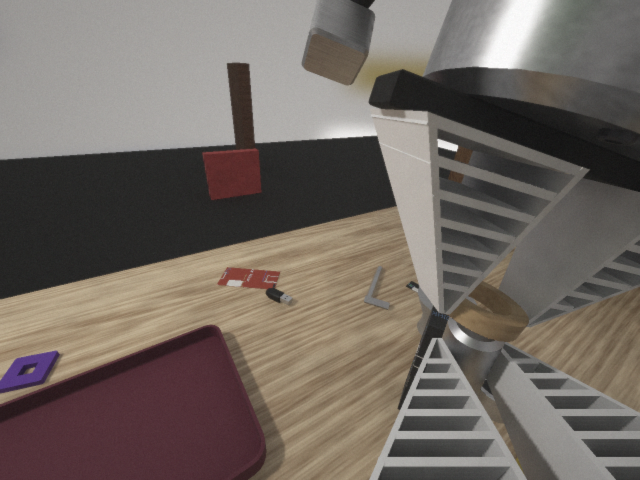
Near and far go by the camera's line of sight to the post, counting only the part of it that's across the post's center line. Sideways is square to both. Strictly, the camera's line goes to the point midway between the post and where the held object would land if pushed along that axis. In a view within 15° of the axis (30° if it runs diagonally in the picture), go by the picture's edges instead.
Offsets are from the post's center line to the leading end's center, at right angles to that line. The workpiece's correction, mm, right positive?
3.1 mm

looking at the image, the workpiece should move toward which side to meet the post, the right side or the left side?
the right side

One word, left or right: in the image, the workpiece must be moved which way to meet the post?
right

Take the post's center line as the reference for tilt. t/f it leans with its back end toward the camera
false

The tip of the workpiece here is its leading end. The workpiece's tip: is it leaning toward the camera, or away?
toward

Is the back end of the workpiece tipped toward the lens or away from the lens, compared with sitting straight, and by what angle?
Away from the lens, 15°

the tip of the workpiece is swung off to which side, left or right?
left

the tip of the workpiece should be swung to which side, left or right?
right

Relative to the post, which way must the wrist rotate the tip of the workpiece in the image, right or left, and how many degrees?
Right, 9 degrees
